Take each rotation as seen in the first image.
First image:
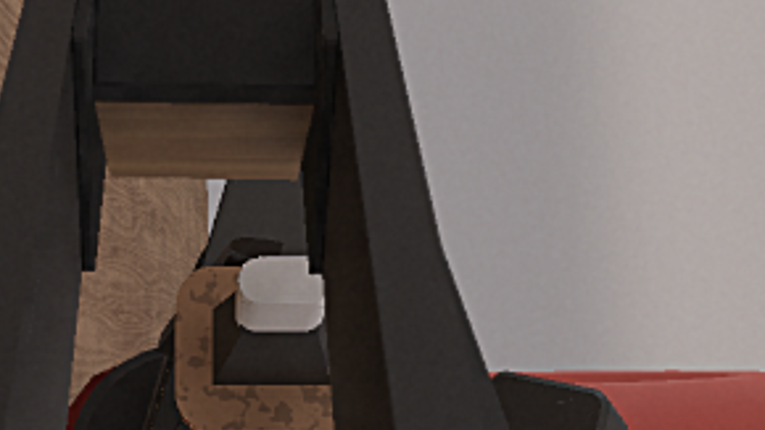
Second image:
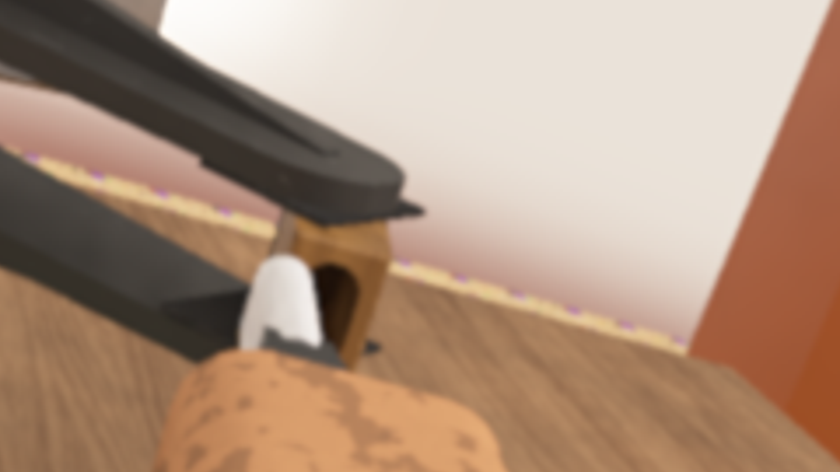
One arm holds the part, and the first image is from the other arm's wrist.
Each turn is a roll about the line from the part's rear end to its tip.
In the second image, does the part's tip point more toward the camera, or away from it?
Away
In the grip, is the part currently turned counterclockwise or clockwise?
Counterclockwise
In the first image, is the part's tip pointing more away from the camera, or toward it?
Toward
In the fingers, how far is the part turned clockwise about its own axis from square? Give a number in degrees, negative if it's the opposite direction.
-16
